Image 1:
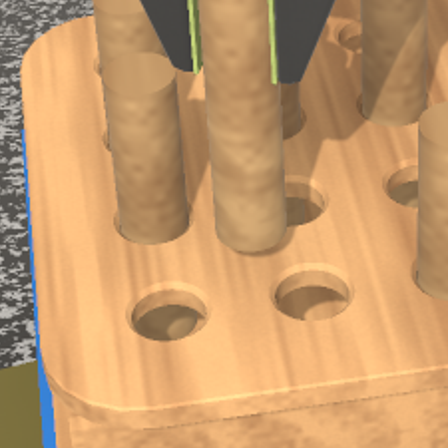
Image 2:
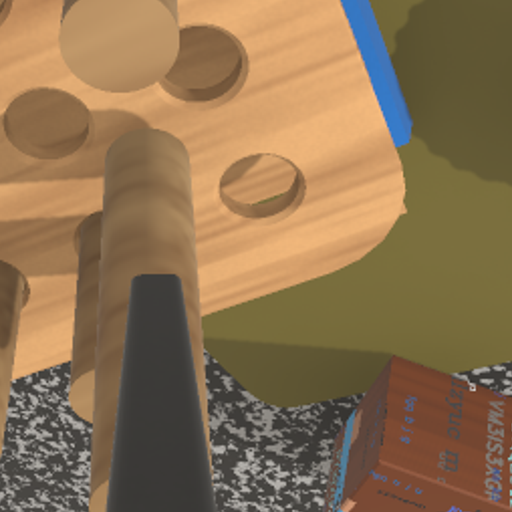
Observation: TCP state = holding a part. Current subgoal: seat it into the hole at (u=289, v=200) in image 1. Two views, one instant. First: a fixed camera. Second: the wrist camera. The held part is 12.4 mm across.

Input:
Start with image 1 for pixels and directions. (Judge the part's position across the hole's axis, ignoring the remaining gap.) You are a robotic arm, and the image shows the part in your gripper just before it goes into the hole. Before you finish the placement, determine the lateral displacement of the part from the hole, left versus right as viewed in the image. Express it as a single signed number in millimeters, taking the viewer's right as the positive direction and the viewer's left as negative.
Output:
-7 mm
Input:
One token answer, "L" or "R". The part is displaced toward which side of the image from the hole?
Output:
L
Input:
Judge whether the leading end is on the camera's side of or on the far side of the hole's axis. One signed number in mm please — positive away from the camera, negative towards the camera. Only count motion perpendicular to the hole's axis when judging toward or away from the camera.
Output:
-14
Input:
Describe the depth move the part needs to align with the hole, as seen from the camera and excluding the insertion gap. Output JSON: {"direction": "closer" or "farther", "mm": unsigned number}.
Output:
{"direction": "farther", "mm": 14}
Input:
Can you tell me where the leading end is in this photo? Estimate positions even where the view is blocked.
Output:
(251, 228)
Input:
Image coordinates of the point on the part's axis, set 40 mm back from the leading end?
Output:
(239, 38)
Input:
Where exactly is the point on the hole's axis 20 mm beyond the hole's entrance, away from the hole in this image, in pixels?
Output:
(285, 112)
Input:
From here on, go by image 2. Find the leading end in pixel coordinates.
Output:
(147, 163)
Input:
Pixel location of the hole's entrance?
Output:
(45, 128)
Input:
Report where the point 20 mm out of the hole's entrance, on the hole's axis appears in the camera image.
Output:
(34, 214)
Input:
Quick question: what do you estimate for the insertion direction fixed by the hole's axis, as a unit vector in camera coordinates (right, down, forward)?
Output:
[-0.03, -0.59, 0.81]
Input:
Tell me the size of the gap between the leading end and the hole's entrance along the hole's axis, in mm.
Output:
5 mm
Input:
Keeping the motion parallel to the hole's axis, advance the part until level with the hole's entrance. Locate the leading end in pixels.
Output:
(147, 141)
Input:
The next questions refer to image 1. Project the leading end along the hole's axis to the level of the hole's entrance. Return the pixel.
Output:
(252, 251)
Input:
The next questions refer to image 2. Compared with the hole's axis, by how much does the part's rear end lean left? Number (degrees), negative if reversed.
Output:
0
